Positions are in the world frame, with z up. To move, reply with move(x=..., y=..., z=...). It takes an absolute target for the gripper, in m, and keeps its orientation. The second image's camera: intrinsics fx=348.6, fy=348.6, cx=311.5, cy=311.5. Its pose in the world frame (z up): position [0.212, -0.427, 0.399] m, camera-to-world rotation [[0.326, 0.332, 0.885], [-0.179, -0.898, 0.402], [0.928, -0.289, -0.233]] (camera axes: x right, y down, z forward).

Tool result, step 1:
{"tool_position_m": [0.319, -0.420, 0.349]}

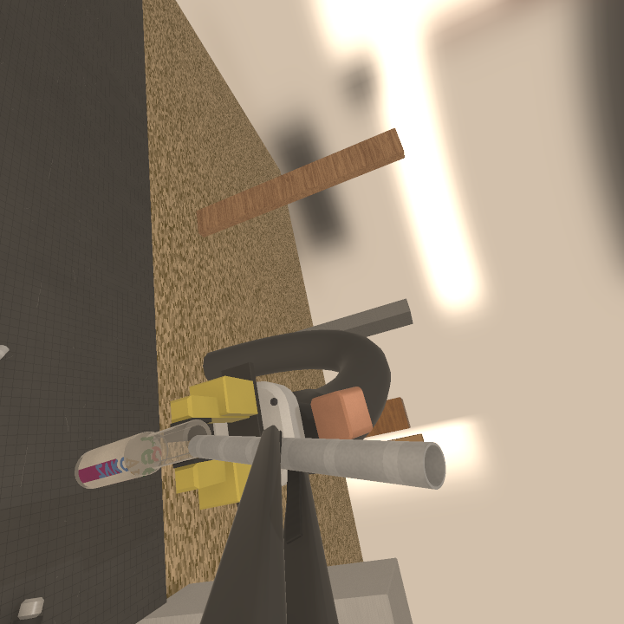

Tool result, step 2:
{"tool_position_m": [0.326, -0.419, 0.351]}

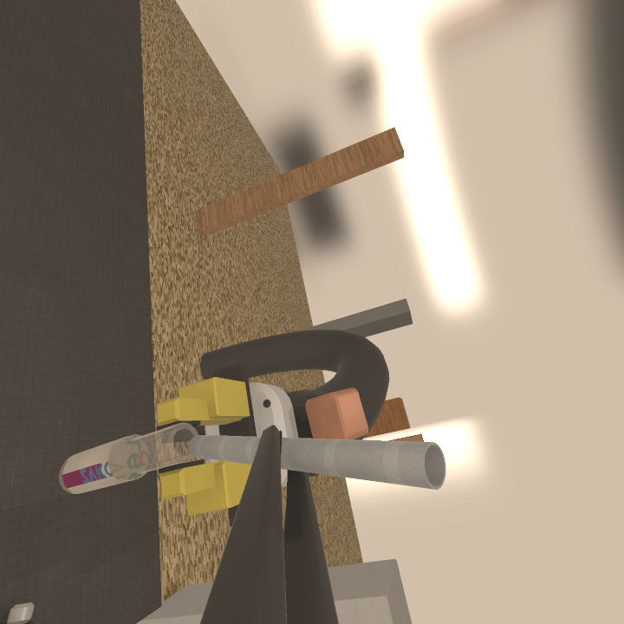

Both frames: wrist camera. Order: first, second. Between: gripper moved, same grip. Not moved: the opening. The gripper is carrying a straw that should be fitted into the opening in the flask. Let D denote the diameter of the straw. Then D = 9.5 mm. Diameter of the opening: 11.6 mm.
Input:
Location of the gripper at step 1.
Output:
[0.319, -0.420, 0.349]
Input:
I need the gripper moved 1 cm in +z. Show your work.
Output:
Now at [0.326, -0.419, 0.351]
Move by [0.000, 0.000, 0.010]
x: 0.326 + 0.000 = 0.326
y: -0.419 + 0.000 = -0.419
z: 0.351 + 0.010 = 0.361
Answer: move(x=0.326, y=-0.419, z=0.361)
